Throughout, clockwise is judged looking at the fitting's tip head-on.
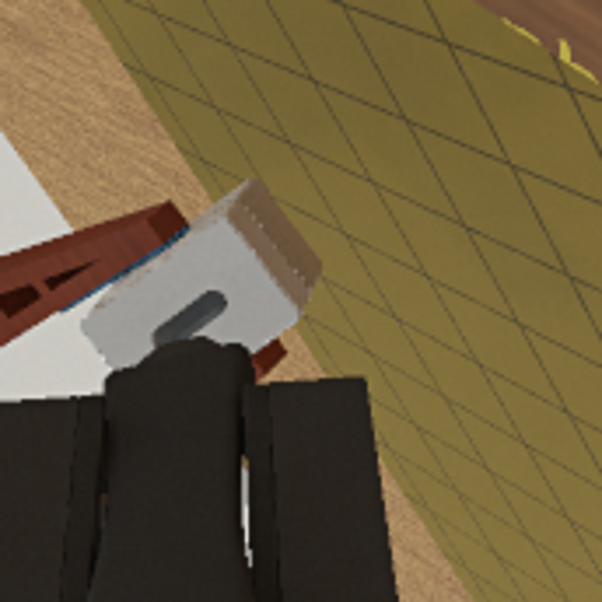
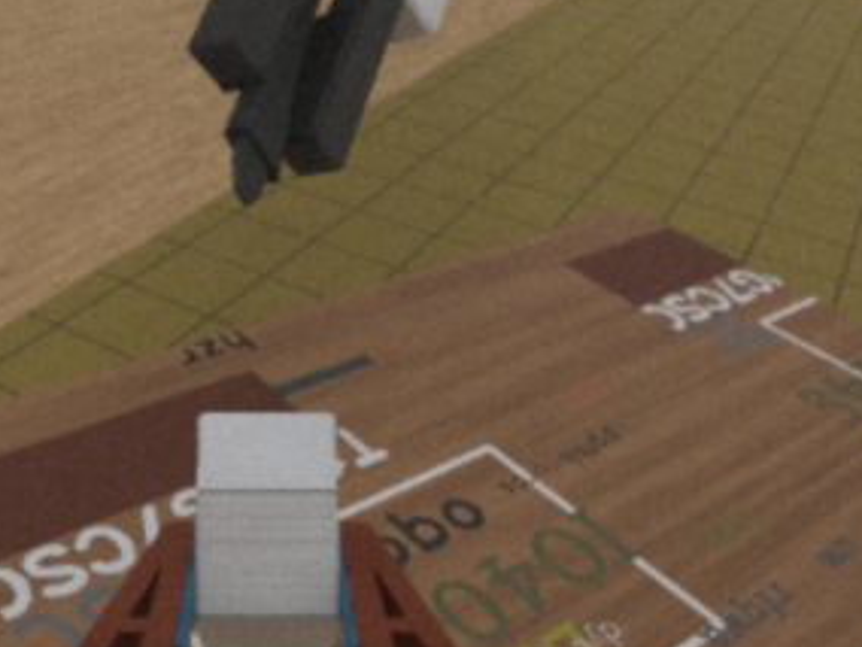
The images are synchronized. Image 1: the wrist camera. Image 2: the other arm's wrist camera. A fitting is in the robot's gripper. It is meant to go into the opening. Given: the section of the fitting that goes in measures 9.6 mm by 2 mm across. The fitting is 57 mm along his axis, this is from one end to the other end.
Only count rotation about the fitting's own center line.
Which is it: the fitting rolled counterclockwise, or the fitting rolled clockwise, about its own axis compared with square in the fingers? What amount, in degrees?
Clockwise, 10°
